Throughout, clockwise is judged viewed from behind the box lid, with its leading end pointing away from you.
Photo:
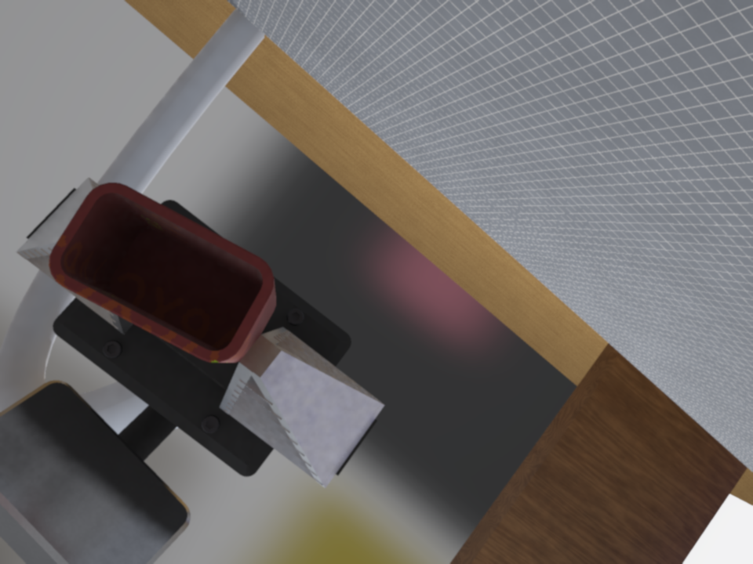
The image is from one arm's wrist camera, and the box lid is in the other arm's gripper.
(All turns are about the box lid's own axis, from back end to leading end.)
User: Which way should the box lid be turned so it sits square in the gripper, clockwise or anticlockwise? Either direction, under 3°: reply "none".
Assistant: Anticlockwise
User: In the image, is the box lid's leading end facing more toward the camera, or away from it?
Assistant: Toward
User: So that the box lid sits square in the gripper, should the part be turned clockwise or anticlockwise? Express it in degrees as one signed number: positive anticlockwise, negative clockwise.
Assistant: 9
